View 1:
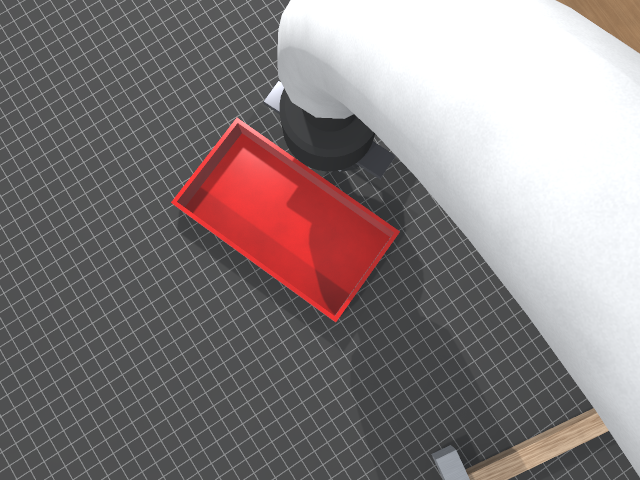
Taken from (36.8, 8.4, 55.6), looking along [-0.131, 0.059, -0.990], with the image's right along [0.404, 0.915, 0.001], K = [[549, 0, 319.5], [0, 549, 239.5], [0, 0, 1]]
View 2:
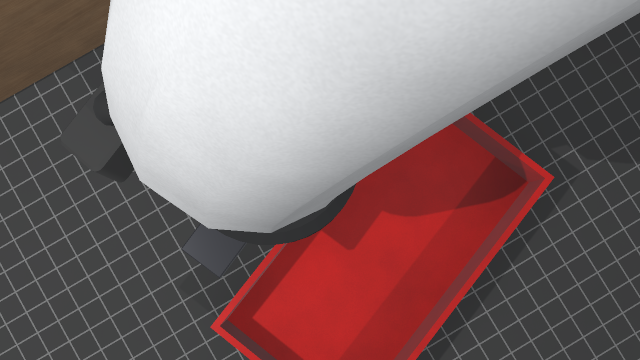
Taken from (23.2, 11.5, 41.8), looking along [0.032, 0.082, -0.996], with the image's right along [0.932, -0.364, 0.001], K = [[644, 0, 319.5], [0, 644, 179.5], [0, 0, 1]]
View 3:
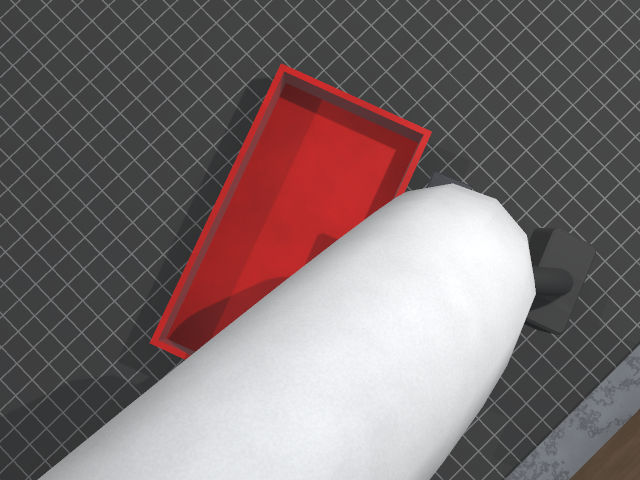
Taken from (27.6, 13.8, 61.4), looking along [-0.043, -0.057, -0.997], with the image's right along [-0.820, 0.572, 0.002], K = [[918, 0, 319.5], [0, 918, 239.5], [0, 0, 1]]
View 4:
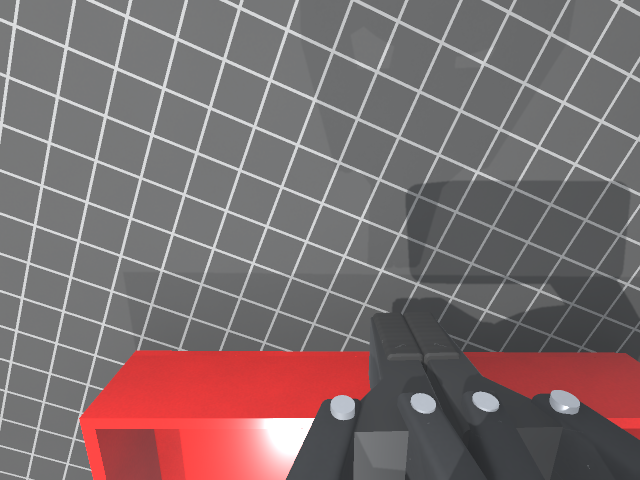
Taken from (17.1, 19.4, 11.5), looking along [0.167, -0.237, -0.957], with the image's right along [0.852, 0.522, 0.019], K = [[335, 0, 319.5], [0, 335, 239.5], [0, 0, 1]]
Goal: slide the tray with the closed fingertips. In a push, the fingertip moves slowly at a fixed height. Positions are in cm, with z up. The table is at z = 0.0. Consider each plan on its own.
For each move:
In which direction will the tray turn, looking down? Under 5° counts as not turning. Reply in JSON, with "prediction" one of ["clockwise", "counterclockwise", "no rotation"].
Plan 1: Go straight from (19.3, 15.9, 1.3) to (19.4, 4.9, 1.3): {"prediction": "counterclockwise"}
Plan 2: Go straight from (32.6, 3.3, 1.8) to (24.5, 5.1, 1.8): {"prediction": "clockwise"}
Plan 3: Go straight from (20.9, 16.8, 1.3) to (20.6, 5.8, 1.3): {"prediction": "counterclockwise"}
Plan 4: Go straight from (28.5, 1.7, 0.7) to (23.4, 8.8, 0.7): {"prediction": "clockwise"}
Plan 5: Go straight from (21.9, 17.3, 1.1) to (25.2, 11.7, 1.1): {"prediction": "no rotation"}
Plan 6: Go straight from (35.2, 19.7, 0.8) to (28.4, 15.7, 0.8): {"prediction": "counterclockwise"}
